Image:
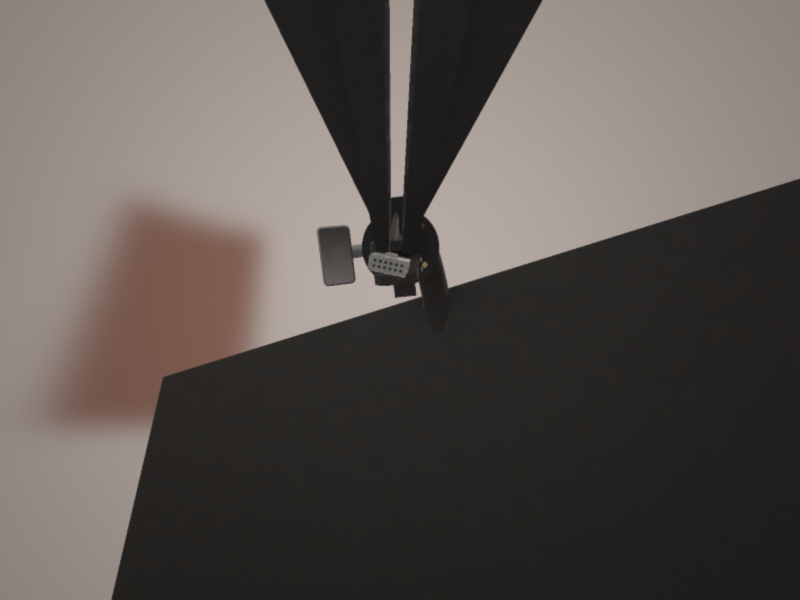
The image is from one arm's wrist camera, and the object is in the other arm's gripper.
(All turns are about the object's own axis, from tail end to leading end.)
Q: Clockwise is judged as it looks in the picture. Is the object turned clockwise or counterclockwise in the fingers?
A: Clockwise

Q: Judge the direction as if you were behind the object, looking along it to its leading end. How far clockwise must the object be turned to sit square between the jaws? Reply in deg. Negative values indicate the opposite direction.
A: 18.7

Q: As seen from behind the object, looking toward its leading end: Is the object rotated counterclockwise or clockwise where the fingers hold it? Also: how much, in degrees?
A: Counterclockwise, 18.7°
